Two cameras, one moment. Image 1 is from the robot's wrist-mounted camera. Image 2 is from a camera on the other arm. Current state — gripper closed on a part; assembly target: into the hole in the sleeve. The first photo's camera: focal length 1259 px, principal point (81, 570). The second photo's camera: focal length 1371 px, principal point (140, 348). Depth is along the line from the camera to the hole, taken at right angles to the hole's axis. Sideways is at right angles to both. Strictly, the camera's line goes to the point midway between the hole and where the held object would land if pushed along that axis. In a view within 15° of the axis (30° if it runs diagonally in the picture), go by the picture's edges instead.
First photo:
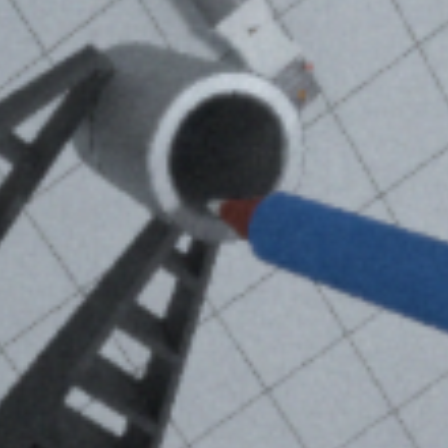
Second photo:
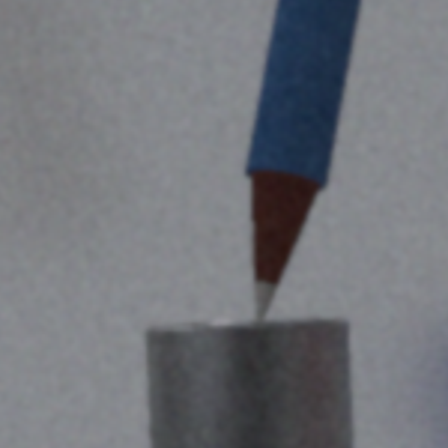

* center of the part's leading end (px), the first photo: (210, 204)
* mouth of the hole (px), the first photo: (228, 158)
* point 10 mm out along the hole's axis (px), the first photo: (259, 173)
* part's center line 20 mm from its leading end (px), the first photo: (316, 241)
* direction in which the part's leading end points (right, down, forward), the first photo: [-0.47, -0.42, 0.78]
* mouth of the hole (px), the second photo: (246, 321)
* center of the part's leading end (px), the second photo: (259, 319)
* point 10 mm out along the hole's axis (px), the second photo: (241, 216)
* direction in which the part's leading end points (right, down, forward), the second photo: [-0.19, 0.98, -0.08]
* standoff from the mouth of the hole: 0 mm
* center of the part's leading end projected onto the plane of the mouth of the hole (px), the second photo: (259, 322)
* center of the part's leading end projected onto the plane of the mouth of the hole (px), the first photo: (209, 204)
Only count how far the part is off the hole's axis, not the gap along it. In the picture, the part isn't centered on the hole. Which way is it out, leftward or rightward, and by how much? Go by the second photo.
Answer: Rightward, 1 mm
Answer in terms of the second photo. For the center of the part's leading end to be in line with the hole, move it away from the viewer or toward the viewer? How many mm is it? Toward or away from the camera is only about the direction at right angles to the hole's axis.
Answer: away, 5 mm
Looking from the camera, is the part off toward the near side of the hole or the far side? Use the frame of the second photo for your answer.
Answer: Near side
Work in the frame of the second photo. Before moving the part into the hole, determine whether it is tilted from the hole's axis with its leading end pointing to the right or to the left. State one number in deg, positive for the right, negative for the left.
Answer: -13
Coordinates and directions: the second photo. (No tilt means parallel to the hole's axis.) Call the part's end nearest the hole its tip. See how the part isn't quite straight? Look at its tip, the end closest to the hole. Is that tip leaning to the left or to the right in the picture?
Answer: Left
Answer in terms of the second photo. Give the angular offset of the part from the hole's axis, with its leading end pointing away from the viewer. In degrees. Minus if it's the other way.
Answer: -8
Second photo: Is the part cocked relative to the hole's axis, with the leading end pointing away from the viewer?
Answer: no
